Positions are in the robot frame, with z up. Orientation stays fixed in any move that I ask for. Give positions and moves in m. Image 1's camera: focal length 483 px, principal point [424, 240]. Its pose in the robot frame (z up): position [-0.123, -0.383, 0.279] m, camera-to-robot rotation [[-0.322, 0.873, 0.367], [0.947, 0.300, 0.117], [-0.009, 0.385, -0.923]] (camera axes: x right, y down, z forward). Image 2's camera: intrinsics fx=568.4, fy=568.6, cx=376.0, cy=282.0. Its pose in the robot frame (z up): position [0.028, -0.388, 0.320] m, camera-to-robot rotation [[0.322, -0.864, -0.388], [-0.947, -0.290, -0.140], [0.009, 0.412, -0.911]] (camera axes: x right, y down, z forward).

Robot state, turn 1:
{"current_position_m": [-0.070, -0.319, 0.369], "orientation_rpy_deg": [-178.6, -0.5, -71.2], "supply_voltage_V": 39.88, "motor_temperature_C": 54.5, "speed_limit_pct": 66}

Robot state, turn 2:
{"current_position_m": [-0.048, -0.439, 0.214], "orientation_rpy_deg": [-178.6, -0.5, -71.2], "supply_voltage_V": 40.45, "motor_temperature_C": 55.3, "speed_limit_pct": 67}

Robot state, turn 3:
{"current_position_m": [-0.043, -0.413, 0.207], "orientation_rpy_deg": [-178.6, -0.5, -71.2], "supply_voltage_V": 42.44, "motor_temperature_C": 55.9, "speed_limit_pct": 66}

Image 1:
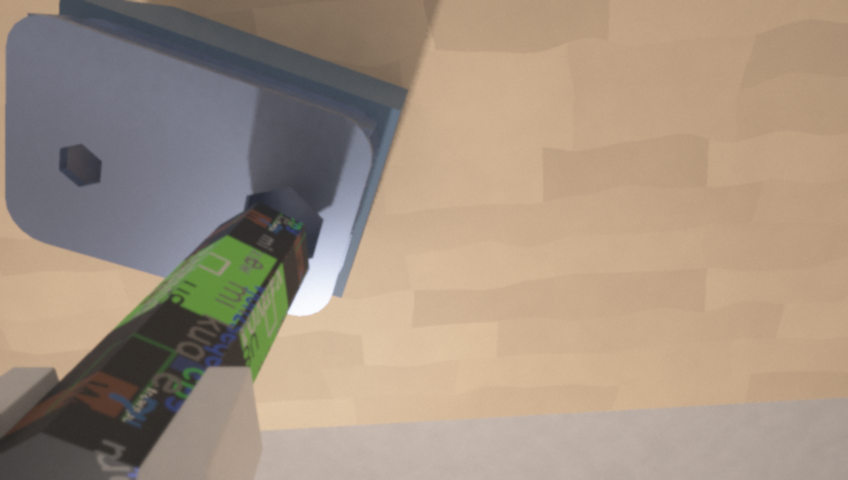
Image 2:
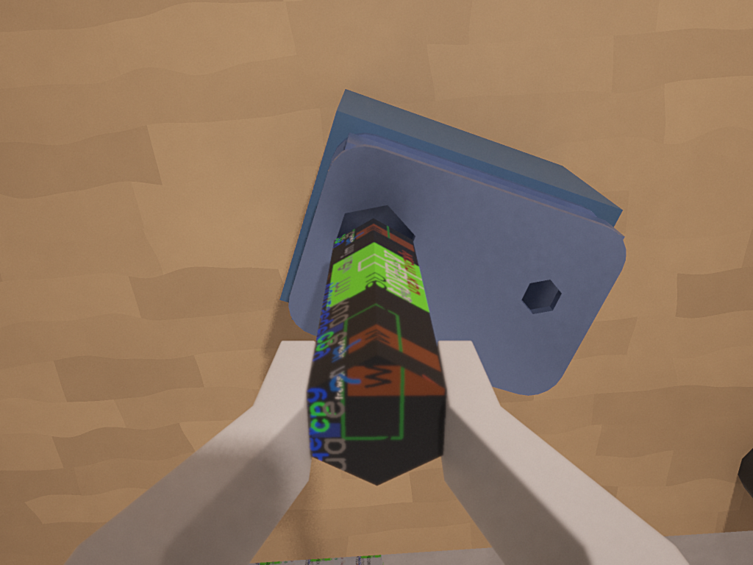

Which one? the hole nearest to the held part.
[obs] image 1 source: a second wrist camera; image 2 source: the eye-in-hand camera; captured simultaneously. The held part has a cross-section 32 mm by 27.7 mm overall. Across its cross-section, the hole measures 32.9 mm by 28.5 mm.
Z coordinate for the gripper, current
0.207 m
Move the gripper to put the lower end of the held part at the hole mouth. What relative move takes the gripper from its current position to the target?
[0.000, 0.000, -0.018]
